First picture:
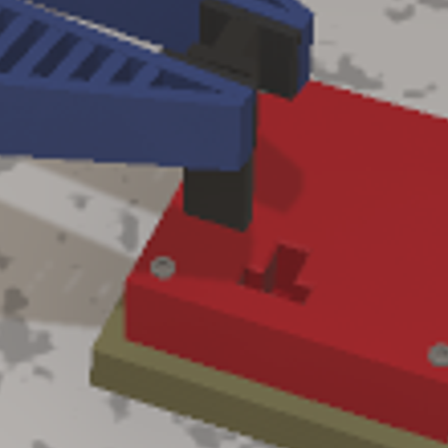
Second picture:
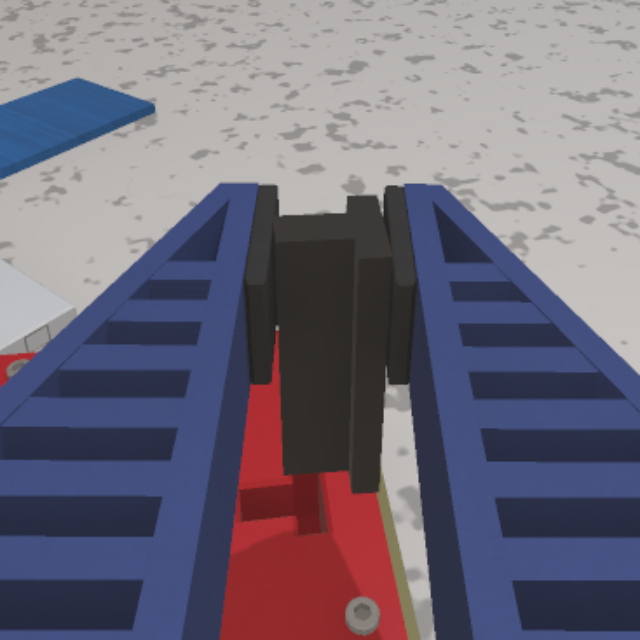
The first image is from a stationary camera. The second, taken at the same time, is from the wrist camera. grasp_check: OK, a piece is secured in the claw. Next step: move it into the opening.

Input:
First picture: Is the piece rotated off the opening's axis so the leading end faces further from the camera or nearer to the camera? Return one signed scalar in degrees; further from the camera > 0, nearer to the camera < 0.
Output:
0

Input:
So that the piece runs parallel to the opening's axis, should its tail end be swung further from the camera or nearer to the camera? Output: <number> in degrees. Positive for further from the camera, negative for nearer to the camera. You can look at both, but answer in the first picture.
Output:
0

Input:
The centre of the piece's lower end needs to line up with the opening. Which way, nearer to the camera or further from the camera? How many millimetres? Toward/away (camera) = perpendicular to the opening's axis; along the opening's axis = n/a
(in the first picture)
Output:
3.1 mm further

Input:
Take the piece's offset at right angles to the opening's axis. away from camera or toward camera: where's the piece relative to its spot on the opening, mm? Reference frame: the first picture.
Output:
toward camera, 3.1 mm

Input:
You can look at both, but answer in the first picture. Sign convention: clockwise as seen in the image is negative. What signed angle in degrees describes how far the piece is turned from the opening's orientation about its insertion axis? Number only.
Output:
-3

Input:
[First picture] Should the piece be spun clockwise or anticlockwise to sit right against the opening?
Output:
anticlockwise

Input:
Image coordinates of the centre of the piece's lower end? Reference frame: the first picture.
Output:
(226, 201)

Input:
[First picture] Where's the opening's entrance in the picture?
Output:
(282, 268)

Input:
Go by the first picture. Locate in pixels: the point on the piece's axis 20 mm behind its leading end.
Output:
(229, 119)

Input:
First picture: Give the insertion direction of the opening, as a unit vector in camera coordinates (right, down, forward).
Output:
[-0.01, 0.60, 0.80]

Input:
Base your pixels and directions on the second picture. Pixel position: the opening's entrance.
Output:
(281, 497)

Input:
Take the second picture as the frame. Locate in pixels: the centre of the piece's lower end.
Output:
(328, 456)

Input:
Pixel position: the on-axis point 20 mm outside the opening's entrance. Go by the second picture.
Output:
(277, 402)

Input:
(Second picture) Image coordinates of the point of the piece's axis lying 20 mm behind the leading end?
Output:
(328, 345)

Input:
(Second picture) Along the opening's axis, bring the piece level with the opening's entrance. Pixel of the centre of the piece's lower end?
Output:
(328, 551)

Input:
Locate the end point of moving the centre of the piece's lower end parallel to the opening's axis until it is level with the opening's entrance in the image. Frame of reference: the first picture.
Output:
(220, 274)
